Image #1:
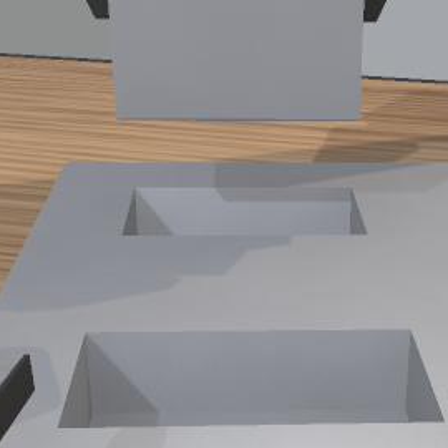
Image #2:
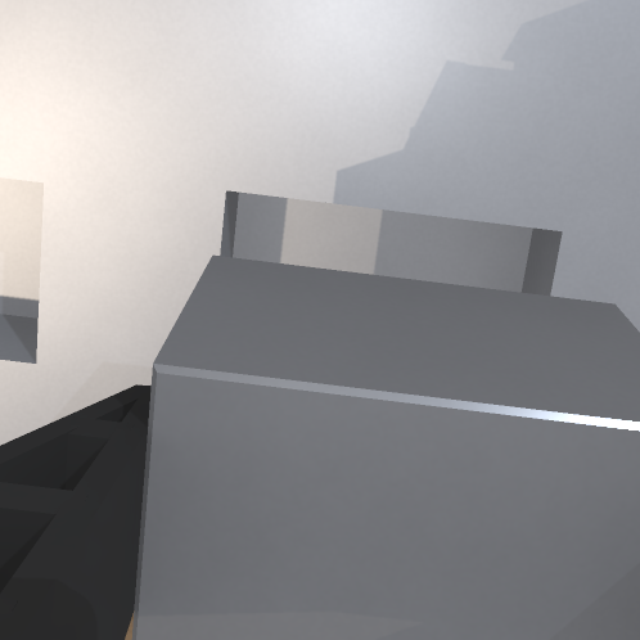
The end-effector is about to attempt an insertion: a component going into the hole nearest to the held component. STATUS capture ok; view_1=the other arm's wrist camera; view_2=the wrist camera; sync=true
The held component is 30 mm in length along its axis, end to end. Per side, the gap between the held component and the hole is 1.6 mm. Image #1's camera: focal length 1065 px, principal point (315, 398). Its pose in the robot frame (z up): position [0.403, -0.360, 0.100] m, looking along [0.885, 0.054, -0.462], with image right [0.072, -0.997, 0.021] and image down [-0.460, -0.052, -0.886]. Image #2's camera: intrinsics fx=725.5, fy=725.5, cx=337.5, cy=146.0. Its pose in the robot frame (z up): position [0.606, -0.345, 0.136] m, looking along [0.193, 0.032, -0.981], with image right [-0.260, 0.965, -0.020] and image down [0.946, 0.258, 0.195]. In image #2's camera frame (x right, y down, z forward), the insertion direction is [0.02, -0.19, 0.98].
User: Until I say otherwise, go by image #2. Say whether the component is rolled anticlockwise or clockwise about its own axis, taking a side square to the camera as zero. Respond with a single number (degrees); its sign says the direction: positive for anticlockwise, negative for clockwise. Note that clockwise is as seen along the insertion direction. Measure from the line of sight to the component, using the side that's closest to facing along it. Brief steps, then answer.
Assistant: Across its leading end, its midline runs from (206, 374) to (584, 420)
Square to the camera, that would run from (207, 415) to (587, 379)
So it's rolled about 14° clockwise
Final answer: -14

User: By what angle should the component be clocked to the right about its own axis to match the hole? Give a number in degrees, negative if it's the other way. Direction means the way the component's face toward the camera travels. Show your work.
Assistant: Across its leading end, its midline runs from (206, 374) to (584, 420)
Matched to the hole, that would run from (206, 374) to (584, 420)
So it's rolled about 0°
Final answer: 0

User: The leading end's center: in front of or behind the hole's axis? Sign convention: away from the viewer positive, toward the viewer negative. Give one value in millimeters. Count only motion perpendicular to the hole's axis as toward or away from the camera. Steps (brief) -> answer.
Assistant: Image #2: leading end at (395, 397), hole at (379, 316)
Image #1: leading end at (238, 104), hole at (244, 210)
Let g be the gap along the axis, d the offset away from image #2's camera, and s the offset to the right in image #2
s ≈ 1.3 mm
In image #2 it looks 10.9 mm out along the axis: 0.41 g + 0.91 d - 0.01 s = 10.9
In image #1 it looks 24.6 mm out along the axis: 0.95 g + 0.29 d - 0.07 s = 24.6
Solving: g = 25.9 mm, d = 0.3 mm
Final answer: 0.3
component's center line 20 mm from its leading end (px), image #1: (237, 14)
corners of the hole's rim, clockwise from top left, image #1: (134, 187), (351, 187), (368, 234), (121, 235)
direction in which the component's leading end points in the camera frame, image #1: [-0.02, 0.89, 0.46]
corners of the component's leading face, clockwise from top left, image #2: (217, 258), (608, 305), (562, 527), (196, 483)
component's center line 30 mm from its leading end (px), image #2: (414, 562)
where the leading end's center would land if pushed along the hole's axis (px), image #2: (387, 317)
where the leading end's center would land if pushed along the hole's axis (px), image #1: (239, 210)

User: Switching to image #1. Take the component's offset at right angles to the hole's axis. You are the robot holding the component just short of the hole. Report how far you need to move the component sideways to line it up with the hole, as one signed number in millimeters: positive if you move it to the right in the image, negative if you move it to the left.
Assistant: +1.3 mm

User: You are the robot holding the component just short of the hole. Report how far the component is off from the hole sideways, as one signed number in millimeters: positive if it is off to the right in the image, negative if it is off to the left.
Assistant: -1.3 mm
